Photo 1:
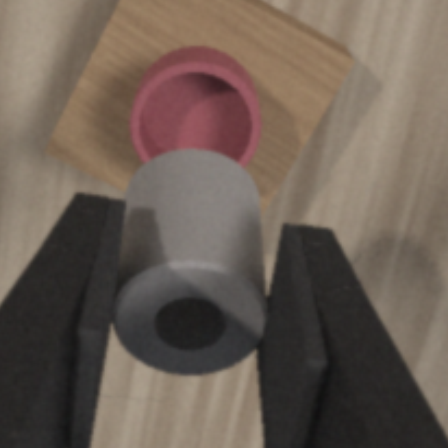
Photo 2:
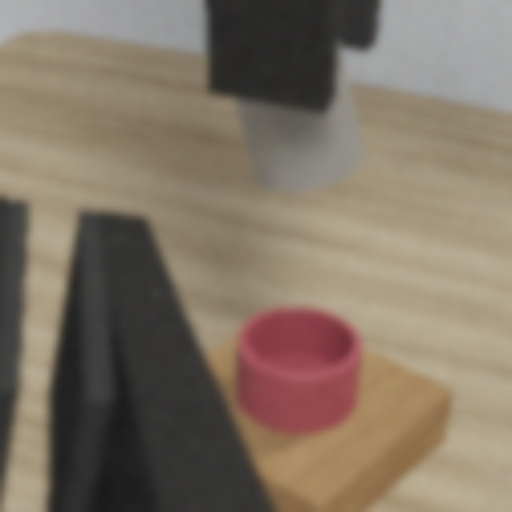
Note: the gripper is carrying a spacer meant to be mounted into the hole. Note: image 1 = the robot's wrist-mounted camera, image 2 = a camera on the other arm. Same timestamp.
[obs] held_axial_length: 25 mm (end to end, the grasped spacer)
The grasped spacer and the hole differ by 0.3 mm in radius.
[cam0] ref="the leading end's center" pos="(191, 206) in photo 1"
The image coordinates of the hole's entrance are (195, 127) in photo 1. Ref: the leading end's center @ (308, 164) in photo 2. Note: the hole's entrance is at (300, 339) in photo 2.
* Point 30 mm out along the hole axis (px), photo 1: (192, 187)
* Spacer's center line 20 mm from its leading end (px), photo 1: (190, 300)
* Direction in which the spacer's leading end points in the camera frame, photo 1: [-0.03, -0.65, 0.76]
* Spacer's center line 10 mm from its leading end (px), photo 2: (296, 112)
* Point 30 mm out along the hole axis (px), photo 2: (308, 199)
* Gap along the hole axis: 37 mm
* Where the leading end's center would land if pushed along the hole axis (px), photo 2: (298, 339)
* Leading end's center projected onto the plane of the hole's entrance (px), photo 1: (195, 128)

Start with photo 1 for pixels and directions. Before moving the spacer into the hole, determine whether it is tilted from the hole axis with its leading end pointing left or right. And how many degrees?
Left, 1 degree

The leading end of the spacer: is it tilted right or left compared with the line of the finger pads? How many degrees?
Left, 2 degrees

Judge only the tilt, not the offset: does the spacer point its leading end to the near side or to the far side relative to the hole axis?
Near side
